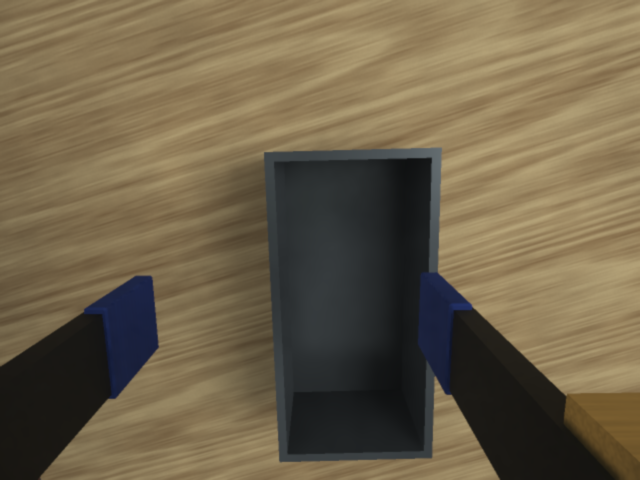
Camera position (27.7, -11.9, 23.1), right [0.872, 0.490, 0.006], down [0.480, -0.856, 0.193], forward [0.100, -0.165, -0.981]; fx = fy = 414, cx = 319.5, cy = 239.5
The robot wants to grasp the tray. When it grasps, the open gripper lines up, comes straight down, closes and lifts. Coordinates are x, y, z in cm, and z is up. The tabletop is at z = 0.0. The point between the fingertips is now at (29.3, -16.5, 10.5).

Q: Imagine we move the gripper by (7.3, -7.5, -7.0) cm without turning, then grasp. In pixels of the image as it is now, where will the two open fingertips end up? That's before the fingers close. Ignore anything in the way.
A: (270, 445) and (428, 443)

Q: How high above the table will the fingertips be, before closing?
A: 3.6 cm

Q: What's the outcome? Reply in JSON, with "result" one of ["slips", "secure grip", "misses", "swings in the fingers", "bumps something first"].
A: {"result": "secure grip"}
